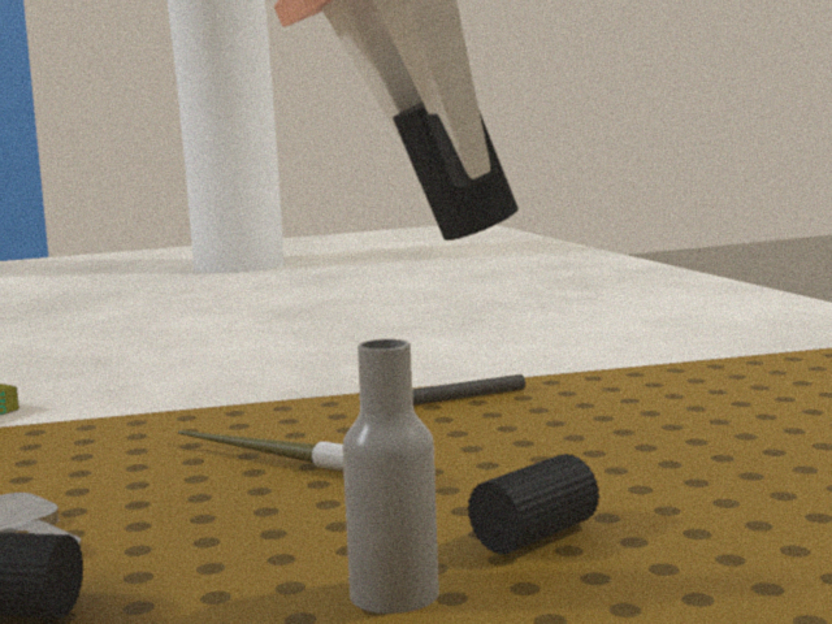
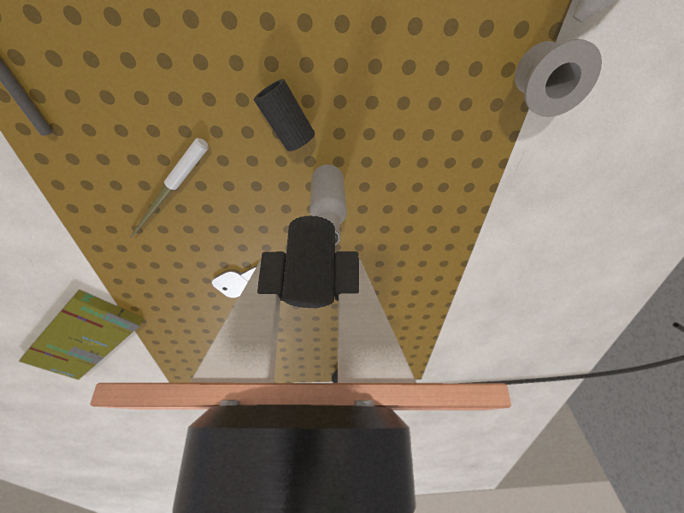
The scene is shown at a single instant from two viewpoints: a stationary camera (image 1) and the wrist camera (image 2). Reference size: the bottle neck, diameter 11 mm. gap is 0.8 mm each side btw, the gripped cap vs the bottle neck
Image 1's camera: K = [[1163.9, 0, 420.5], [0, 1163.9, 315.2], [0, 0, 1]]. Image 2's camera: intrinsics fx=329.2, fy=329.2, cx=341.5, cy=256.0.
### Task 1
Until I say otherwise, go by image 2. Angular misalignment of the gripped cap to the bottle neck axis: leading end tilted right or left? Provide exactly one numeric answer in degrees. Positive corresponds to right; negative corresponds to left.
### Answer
1.4

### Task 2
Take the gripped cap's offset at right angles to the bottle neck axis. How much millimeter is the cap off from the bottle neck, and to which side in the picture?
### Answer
6.9 mm to the left

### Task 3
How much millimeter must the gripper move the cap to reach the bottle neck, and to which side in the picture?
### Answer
6.9 mm to the right

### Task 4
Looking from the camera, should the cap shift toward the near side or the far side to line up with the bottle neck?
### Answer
Far side

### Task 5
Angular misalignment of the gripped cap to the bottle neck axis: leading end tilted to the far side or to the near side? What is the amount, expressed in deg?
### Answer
Near side, 20.9°
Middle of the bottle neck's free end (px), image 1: [384, 344]
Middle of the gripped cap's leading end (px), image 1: [480, 223]
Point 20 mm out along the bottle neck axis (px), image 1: [380, 247]
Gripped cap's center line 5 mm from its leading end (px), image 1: [472, 201]
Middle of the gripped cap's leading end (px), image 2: [312, 228]
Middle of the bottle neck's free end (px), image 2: [328, 238]
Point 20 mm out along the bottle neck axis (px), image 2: [329, 268]
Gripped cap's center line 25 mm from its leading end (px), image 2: [308, 292]
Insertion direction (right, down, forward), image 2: [-0.04, -0.67, 0.74]
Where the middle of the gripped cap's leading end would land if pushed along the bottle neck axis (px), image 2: [313, 195]
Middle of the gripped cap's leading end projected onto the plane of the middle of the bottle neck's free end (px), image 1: [483, 328]
